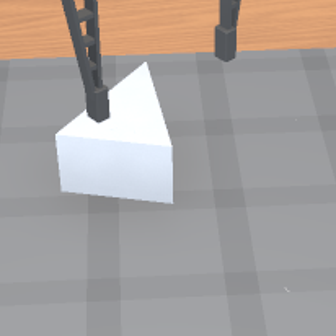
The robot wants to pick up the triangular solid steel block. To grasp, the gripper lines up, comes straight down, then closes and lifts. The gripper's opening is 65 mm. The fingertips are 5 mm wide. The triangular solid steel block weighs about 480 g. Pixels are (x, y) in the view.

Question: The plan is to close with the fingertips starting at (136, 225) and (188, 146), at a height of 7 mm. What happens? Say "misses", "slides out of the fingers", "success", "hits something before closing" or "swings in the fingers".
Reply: slides out of the fingers
